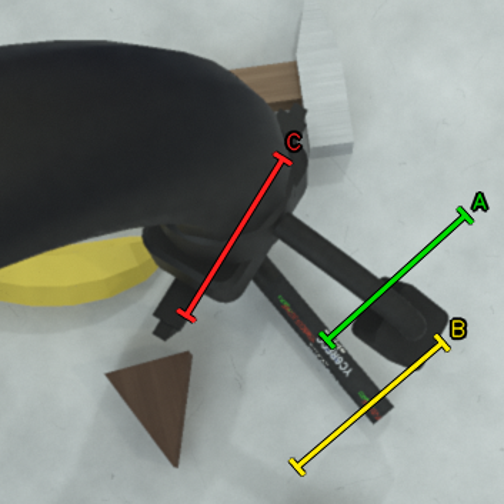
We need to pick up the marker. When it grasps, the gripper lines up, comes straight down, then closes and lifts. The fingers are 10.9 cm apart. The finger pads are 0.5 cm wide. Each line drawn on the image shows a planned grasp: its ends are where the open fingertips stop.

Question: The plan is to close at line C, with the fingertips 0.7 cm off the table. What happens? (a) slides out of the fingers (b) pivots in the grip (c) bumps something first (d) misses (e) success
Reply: e
